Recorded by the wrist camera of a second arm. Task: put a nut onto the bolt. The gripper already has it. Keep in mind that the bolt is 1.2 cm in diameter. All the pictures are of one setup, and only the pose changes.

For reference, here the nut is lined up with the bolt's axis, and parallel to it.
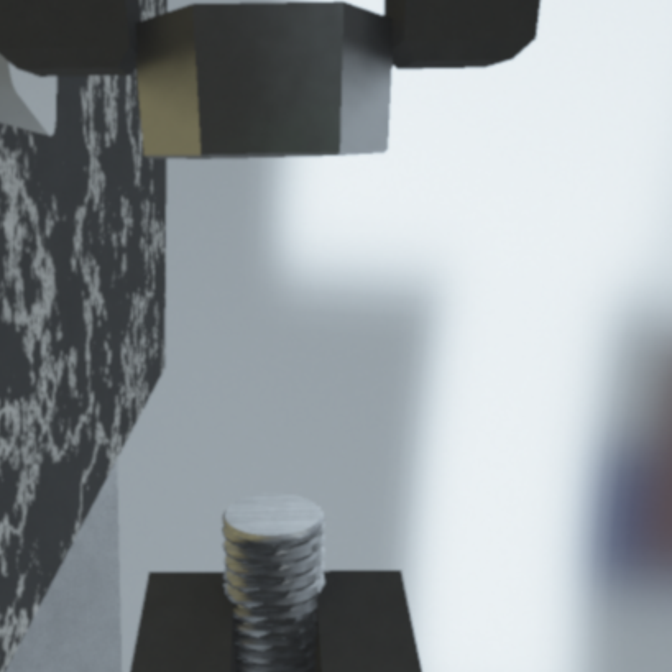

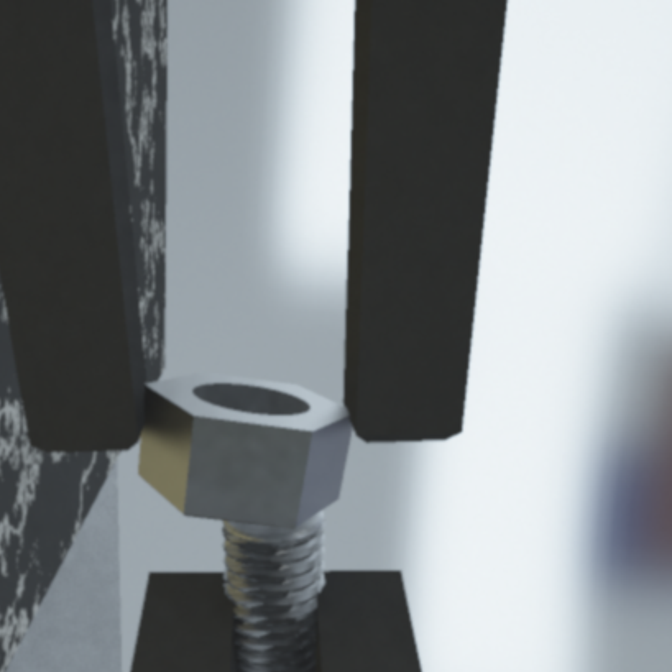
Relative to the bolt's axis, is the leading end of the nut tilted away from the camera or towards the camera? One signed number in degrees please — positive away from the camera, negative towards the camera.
-4
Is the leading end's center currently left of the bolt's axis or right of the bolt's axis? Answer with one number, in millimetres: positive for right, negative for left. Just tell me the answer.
-4
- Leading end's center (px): [239, 489]
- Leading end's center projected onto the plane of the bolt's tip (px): [240, 518]
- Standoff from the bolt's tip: 4 mm

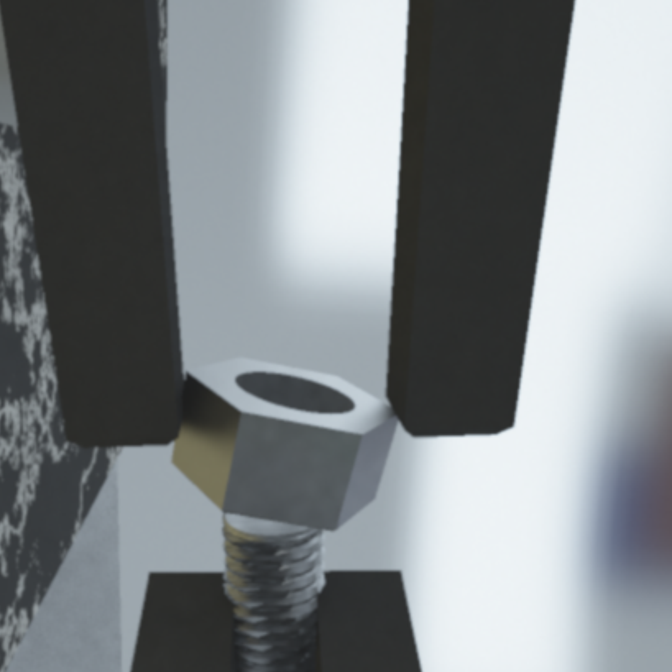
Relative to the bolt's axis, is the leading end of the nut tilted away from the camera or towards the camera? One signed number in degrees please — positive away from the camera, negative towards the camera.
-1
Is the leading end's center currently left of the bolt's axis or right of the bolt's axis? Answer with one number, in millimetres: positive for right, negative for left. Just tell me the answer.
0
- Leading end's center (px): [274, 483]
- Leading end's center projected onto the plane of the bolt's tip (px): [274, 525]
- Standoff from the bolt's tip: 5 mm

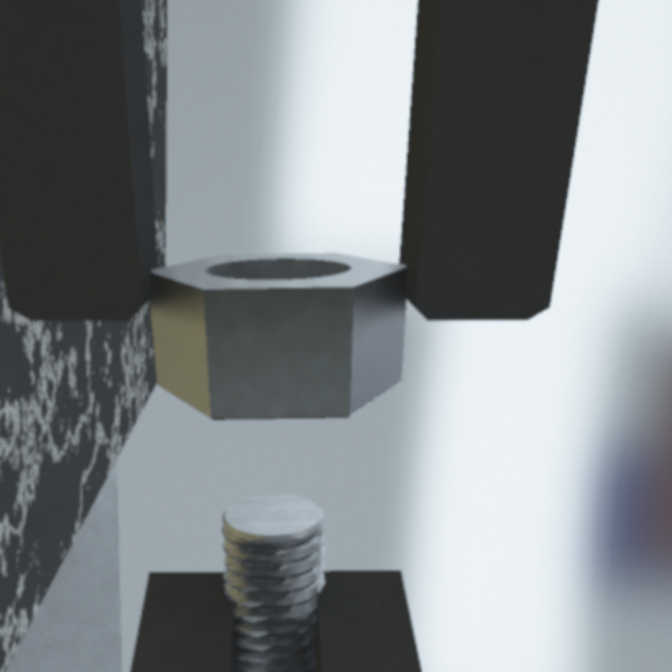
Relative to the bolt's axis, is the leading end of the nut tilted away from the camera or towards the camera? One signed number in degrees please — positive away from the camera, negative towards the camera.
0
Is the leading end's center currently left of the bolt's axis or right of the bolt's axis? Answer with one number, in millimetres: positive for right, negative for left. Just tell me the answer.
1
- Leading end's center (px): [279, 385]
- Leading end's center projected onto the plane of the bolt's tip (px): [281, 554]
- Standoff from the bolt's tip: 17 mm

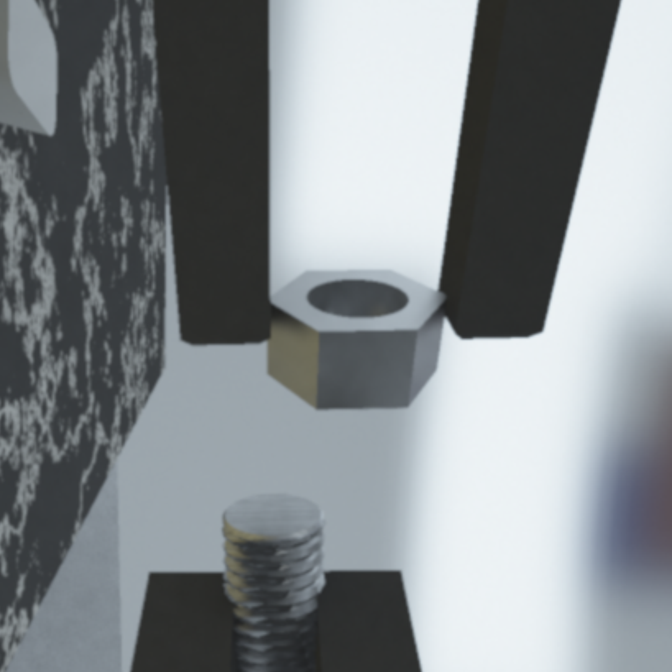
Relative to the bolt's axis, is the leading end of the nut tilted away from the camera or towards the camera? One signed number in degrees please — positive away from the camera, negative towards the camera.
11
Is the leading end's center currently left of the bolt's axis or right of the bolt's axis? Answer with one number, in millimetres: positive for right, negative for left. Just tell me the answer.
9
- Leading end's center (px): [352, 374]
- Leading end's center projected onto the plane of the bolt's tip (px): [349, 448]
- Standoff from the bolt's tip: 10 mm
